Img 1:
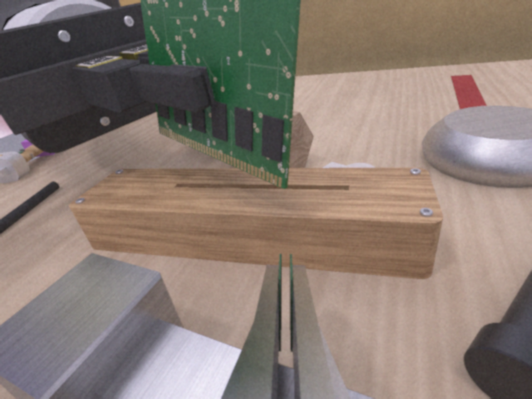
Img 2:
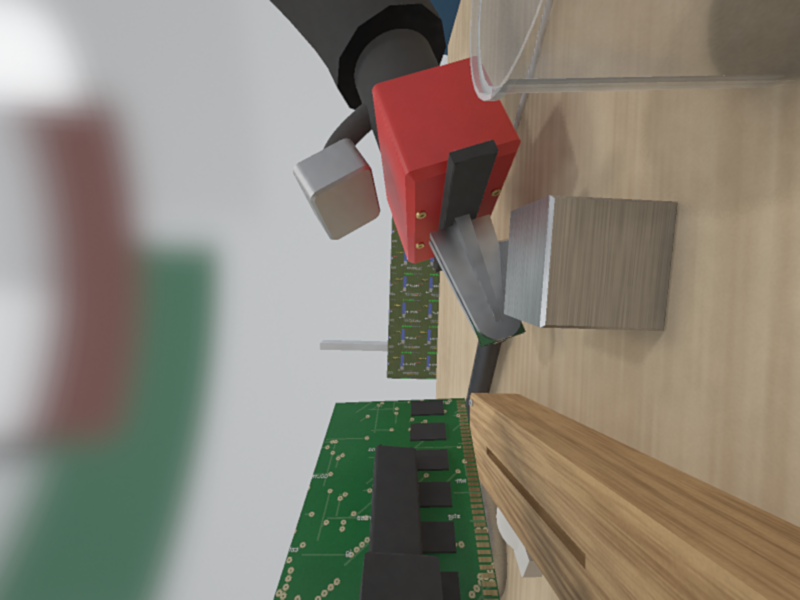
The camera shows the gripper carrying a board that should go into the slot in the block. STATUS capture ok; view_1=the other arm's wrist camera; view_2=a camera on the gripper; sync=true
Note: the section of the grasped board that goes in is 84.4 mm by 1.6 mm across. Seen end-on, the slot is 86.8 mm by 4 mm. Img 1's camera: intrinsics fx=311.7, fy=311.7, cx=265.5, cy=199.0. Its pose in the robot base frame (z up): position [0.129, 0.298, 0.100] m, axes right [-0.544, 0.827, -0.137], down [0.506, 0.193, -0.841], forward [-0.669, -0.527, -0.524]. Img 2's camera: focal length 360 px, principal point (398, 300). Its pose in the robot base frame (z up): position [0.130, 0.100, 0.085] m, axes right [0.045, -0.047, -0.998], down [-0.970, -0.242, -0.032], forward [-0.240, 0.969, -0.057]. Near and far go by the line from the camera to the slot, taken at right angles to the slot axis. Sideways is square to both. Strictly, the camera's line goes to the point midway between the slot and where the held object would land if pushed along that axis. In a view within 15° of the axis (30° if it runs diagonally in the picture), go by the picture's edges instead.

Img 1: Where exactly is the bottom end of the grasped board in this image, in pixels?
(212, 156)

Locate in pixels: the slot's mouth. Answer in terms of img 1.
(255, 186)

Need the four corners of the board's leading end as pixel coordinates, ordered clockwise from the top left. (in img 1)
(161, 134), (164, 134), (283, 186), (280, 188)

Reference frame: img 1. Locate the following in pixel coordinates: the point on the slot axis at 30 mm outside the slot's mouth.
(244, 125)

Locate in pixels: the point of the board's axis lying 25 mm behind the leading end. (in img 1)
(208, 96)

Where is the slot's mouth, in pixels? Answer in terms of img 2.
(520, 488)

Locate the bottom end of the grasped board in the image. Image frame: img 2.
(479, 479)

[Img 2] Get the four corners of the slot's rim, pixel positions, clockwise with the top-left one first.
(486, 446), (585, 554), (585, 570), (486, 454)

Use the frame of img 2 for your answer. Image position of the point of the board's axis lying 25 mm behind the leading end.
(407, 481)

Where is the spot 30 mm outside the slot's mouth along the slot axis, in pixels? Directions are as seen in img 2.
(443, 488)

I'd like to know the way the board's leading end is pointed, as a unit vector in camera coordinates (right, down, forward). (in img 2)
[0.99, -0.06, -0.09]

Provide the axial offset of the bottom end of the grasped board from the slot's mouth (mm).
20

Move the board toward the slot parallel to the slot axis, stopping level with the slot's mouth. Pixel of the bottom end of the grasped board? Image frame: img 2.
(536, 480)

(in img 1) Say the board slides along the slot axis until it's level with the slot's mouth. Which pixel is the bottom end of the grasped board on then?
(221, 195)

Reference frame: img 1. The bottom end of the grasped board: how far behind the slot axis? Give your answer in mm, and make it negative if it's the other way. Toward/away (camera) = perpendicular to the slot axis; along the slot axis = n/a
-2

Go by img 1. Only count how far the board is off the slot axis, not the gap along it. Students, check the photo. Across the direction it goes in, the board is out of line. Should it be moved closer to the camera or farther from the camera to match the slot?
Farther

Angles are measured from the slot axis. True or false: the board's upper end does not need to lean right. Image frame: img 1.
true

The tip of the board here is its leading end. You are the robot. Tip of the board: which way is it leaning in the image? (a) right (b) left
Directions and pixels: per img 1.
b

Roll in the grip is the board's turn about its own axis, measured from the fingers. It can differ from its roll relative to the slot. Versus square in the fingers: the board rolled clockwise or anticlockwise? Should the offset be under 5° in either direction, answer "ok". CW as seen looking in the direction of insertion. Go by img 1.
ok

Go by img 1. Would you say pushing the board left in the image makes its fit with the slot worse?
Yes

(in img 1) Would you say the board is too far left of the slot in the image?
Yes

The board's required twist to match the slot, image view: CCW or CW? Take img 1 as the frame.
CCW

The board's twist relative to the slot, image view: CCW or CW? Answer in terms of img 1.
CW

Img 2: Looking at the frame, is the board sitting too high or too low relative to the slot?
Too high
